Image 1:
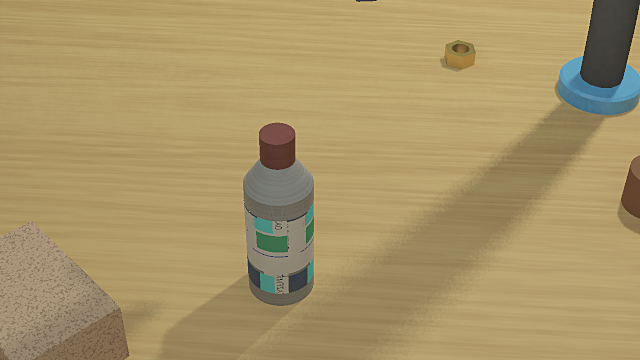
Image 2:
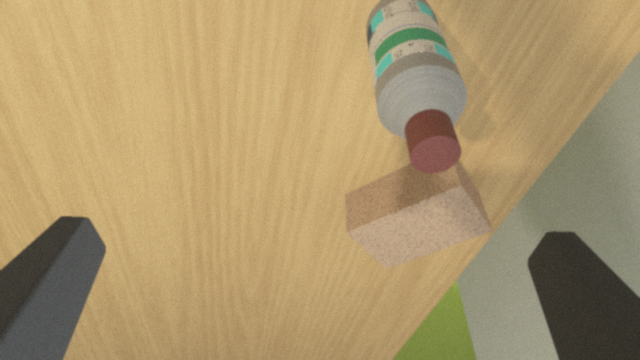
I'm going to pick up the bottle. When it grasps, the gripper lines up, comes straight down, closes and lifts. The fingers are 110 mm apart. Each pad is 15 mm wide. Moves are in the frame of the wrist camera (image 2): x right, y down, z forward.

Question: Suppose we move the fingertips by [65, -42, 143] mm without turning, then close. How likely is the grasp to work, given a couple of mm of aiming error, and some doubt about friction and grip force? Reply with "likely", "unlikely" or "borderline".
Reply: likely
